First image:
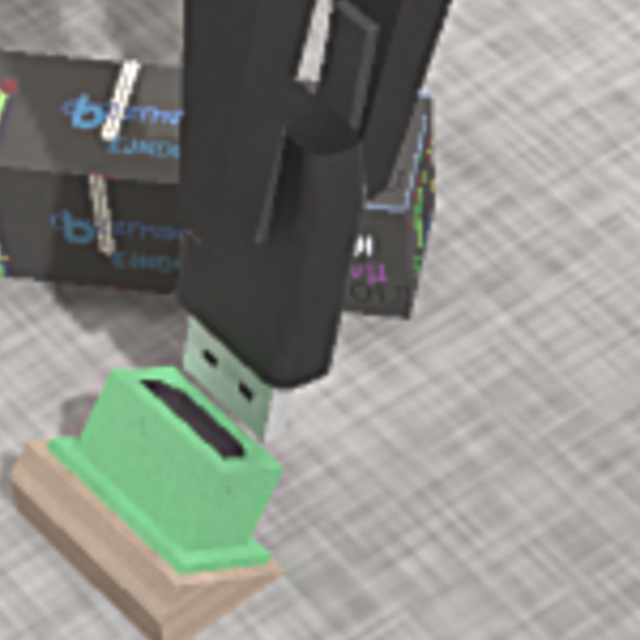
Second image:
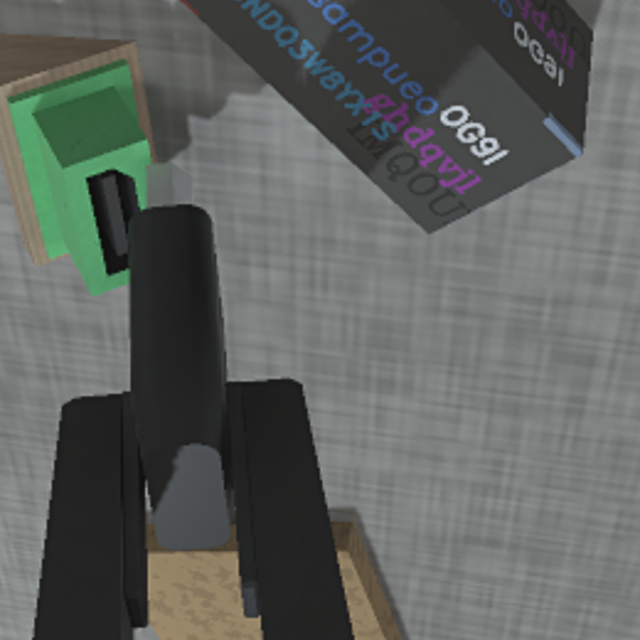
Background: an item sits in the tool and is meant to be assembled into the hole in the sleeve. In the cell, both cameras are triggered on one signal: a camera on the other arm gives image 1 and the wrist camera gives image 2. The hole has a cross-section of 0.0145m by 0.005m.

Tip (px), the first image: (239, 399)
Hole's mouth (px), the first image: (197, 418)
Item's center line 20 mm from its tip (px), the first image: (266, 250)
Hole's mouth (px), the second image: (118, 221)
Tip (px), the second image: (174, 210)
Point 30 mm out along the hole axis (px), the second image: (229, 415)
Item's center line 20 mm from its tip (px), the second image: (180, 351)
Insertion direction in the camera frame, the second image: [-0.40, -0.66, 0.63]
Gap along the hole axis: 1.9 mm
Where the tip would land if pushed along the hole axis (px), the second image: (167, 200)
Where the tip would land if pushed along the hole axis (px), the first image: (232, 414)
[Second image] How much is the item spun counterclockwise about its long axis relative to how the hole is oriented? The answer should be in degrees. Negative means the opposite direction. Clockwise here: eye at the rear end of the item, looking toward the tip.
-1
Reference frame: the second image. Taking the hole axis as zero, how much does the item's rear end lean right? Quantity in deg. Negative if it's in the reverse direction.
-20
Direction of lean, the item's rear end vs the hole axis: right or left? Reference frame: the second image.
Left
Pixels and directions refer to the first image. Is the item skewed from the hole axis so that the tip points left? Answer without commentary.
No
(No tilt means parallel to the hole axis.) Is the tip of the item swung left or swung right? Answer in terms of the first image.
It's swung right.
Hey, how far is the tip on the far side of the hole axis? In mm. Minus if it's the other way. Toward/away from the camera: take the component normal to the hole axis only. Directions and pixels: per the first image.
4.8
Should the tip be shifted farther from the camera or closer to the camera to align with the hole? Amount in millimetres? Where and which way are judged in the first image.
4.8 mm closer
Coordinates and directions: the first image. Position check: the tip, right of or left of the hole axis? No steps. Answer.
Right
